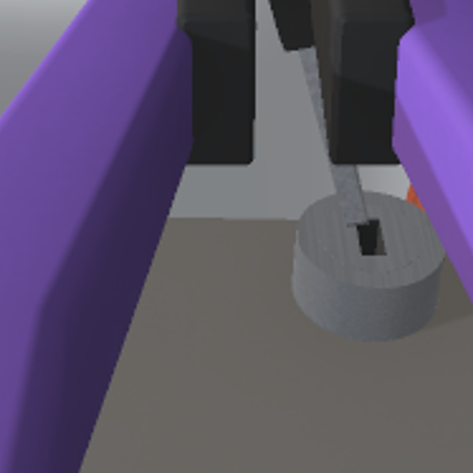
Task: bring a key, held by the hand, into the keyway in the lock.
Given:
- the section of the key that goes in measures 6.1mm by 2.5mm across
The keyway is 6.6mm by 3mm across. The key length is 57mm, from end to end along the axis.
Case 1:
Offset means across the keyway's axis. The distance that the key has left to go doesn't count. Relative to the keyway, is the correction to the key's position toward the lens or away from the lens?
Away from the lens
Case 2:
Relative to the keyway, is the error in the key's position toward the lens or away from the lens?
Toward the lens
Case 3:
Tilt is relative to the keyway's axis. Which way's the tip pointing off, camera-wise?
Away from the camera.
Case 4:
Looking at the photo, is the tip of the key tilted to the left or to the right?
To the right.
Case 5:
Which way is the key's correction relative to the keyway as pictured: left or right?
Right
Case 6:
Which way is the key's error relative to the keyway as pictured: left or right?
Left
